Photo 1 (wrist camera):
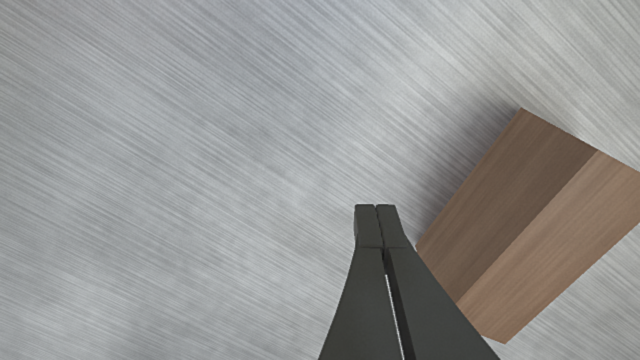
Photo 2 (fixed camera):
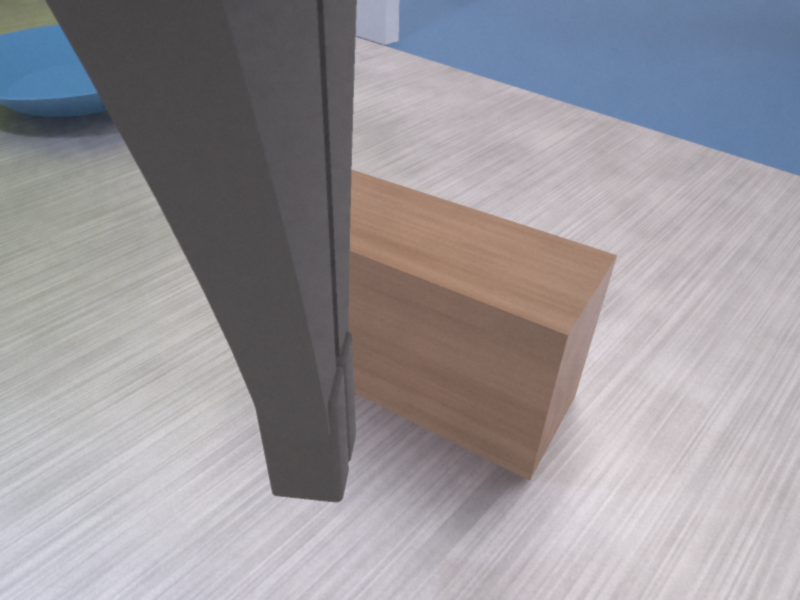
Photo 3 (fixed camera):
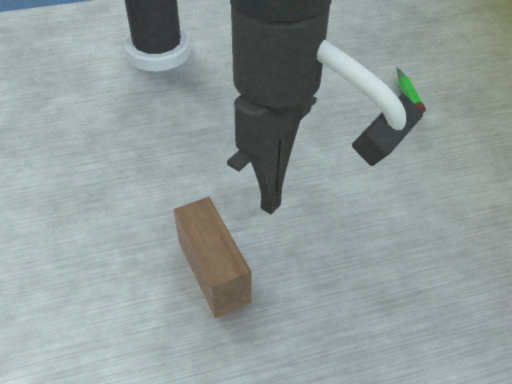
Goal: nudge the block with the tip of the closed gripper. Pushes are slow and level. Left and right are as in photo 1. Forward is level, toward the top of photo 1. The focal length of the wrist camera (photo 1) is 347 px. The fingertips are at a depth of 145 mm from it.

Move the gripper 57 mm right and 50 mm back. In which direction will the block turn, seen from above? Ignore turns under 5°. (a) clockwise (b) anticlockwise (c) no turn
b

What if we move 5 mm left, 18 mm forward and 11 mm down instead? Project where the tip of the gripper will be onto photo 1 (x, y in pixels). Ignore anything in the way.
(361, 166)

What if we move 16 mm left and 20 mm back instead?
(334, 255)

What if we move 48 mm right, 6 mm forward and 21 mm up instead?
(519, 236)

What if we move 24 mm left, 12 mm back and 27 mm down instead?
(318, 207)

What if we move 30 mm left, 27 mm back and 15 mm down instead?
(306, 245)

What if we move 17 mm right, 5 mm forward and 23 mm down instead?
(406, 181)

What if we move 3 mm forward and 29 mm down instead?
(367, 179)
